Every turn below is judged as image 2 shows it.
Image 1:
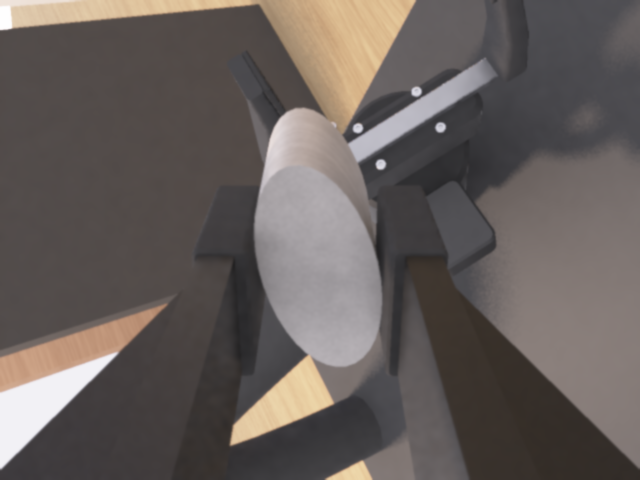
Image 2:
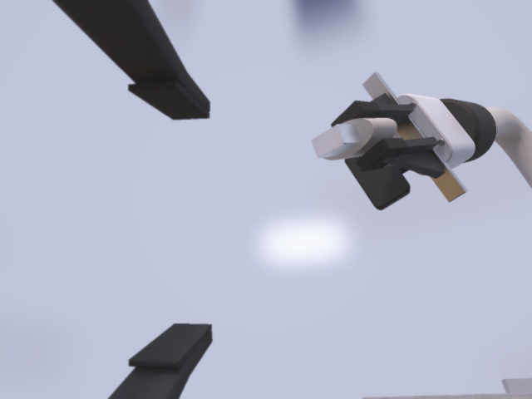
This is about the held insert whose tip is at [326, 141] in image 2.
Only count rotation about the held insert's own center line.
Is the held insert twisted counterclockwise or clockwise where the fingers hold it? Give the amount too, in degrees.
14° clockwise
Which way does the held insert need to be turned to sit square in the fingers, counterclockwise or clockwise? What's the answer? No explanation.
Counterclockwise
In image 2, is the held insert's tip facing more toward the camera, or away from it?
Toward
